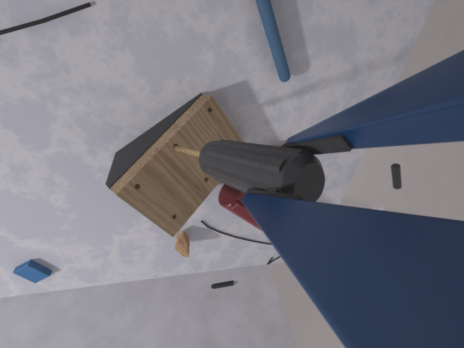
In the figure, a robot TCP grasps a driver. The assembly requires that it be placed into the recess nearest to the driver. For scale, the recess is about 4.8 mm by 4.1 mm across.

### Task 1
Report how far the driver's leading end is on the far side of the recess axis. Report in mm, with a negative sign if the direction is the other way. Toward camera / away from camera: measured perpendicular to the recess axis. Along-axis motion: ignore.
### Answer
0.4
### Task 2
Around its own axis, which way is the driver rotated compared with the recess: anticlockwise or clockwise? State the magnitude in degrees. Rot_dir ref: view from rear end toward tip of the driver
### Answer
Can't tell exactly from this view: somewhere between 26° clockwise and 25° anticlockwise. A closer look or another angle would help.
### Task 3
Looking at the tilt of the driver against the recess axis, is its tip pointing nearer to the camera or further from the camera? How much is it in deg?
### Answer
8° further
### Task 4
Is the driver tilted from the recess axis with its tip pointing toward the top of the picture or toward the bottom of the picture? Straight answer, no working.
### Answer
Down
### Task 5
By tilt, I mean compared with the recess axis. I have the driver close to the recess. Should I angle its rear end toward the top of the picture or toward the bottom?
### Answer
Bottom
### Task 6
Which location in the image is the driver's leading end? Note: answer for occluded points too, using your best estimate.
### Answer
(176,147)
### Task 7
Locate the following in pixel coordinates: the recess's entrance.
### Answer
(175,146)
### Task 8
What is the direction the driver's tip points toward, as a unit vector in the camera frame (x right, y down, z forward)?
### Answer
[-0.50, -0.17, 0.85]
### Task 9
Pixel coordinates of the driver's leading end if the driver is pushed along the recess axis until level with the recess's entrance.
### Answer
(175,147)
